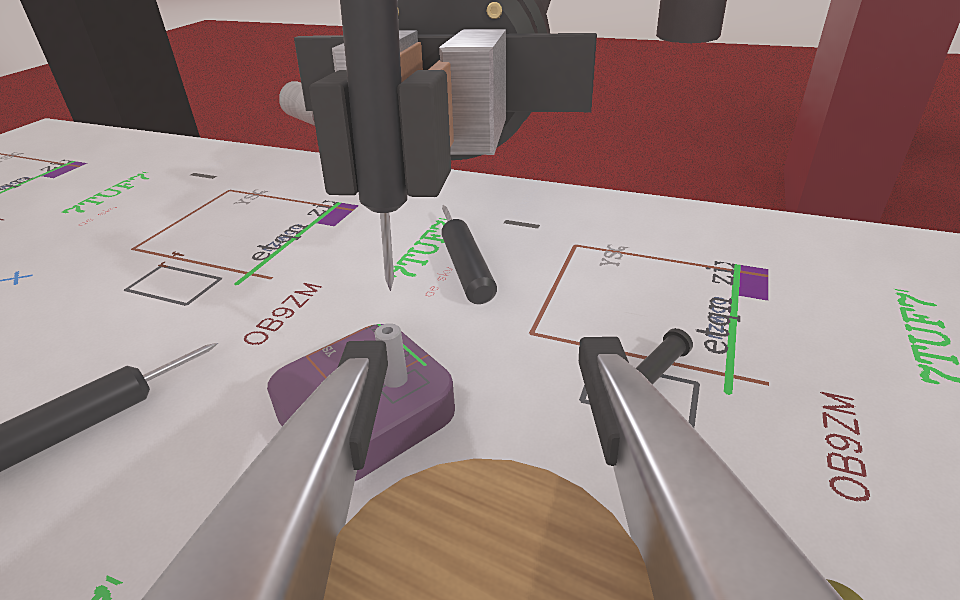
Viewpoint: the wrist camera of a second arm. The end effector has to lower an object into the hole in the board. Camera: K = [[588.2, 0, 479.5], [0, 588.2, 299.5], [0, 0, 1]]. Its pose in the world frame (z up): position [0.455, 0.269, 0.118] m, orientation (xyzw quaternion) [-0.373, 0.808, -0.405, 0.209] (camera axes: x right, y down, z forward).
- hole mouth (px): [387, 330]
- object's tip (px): [390, 290]
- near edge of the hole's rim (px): [388, 333]
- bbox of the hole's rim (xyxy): [381, 326, 393, 334]
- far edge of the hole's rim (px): [387, 326]
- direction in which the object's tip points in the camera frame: [-0.01, 0.86, 0.51]
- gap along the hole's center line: 7.4 mm
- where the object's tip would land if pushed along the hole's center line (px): [394, 314]
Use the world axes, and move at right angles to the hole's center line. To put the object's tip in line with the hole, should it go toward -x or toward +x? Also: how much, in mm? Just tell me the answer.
4.6 mm -x
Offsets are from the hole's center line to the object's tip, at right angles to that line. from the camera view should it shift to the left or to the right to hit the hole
to the left
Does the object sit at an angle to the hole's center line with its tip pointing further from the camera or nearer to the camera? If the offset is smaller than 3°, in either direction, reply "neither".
nearer
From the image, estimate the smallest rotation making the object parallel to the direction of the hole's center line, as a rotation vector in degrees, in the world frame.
[-5, -2, 0]
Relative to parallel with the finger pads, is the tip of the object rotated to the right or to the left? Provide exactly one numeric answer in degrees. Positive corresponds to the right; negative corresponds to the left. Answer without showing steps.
-2
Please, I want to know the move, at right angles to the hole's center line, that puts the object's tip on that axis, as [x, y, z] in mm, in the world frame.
[-4.6, 4.8, 0.0]
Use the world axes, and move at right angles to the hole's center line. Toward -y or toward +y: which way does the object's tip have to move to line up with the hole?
+y
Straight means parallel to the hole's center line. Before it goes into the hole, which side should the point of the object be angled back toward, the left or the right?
It should be angled back toward the right.
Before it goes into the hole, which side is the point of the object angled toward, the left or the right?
It's angled toward the left.
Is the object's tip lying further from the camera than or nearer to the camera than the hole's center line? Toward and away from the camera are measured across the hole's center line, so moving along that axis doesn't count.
further
